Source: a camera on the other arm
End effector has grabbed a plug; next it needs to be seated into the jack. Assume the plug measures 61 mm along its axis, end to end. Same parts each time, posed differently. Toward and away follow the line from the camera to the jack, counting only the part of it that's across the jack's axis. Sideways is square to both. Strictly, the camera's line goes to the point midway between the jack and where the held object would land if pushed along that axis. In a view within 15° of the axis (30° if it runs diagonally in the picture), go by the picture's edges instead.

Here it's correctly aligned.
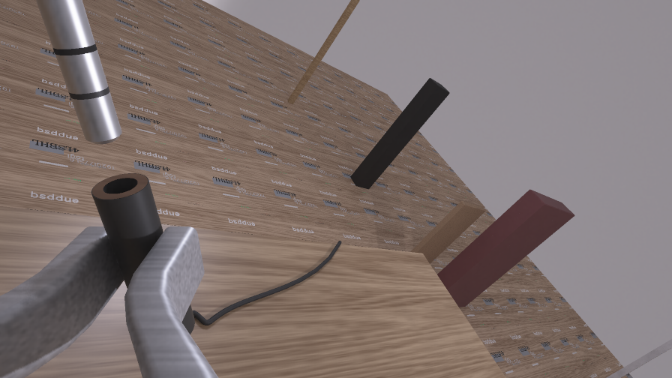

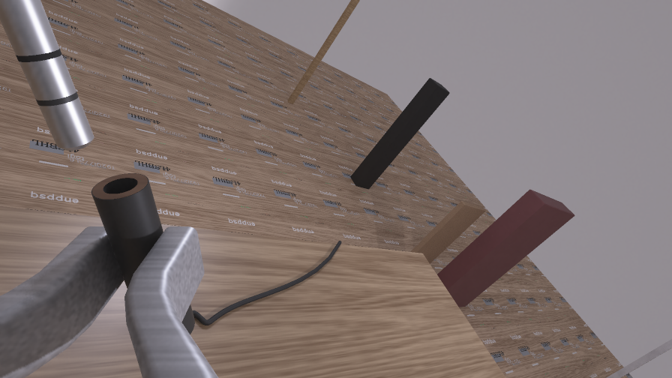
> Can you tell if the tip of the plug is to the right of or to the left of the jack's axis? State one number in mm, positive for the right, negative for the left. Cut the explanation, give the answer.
-4.8

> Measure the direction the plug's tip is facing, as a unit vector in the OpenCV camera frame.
[0.05, 0.85, 0.52]

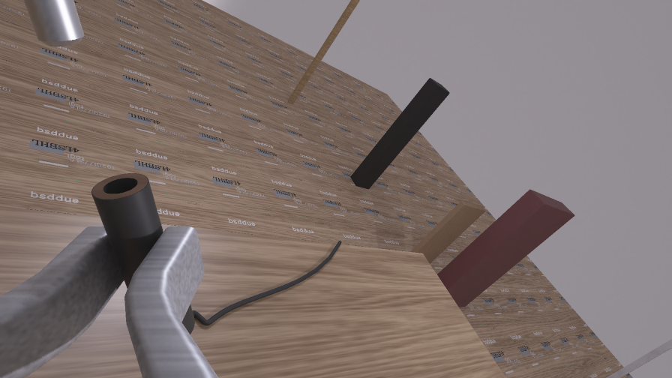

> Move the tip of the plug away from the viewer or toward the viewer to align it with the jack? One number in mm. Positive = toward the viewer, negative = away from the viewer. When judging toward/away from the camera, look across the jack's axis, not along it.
-4.3

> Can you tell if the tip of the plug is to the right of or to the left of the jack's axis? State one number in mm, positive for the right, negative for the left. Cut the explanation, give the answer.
-1.4

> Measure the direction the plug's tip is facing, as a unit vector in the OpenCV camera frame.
[-0.01, 0.84, 0.53]
